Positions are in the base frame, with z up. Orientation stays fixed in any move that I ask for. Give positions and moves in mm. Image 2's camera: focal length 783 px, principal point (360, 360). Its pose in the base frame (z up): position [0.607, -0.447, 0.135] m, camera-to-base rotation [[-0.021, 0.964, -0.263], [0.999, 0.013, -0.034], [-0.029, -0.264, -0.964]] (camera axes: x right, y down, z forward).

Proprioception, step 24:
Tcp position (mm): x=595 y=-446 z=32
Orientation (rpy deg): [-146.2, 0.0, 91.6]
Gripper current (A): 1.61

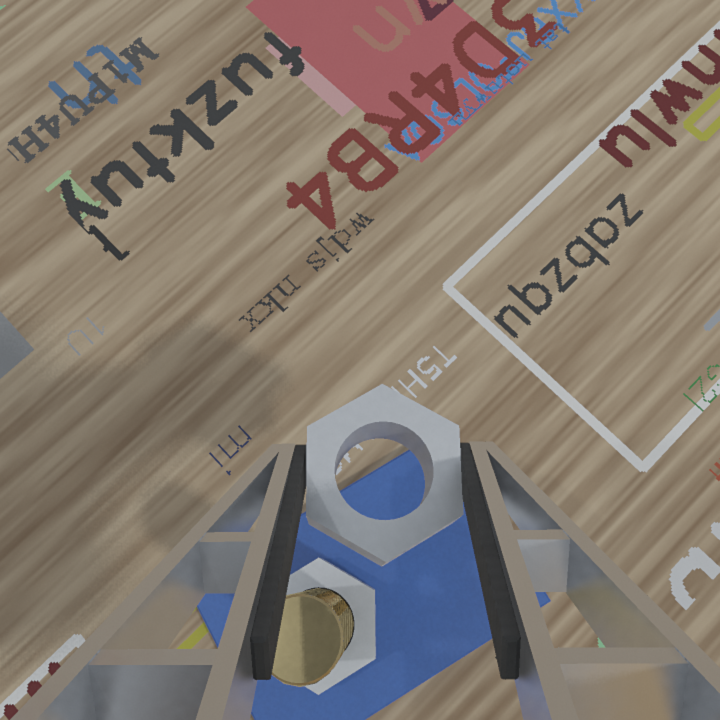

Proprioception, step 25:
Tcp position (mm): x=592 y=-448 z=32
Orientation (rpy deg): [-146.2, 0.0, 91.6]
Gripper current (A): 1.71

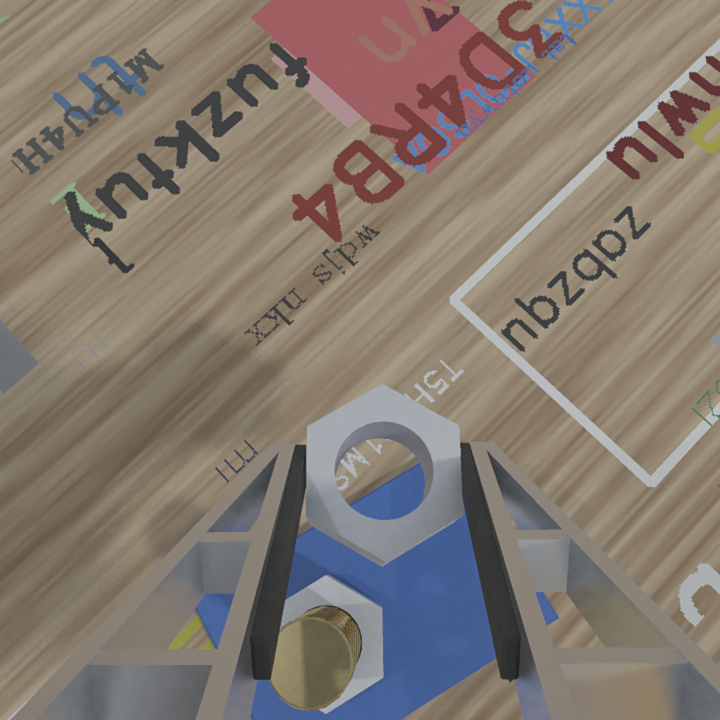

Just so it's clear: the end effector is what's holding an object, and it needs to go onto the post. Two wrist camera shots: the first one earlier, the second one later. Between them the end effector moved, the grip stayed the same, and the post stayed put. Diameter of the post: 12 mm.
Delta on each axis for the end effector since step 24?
x=-3 y=-2 z=0
